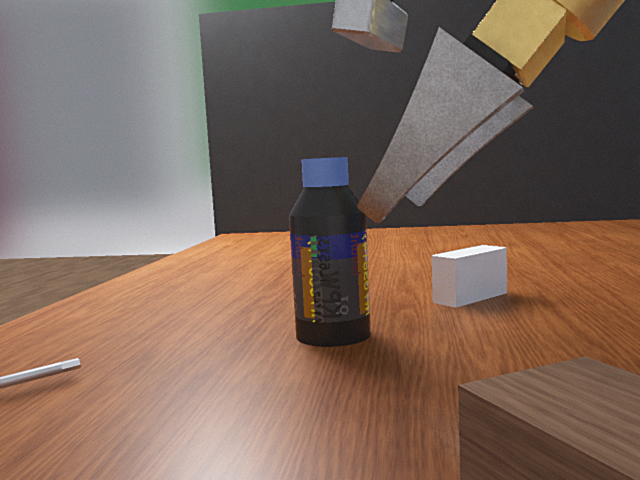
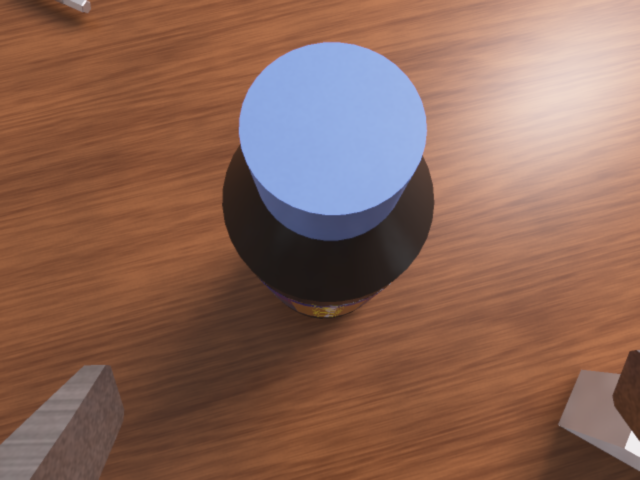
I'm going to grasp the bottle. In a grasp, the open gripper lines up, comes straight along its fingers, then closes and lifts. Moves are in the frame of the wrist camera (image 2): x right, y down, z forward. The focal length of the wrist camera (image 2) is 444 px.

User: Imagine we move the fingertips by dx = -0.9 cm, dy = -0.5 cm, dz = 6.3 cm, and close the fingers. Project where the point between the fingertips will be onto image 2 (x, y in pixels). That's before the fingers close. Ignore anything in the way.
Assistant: [321, 308]

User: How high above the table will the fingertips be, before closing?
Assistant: 1.9 cm

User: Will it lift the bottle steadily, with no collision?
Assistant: No.
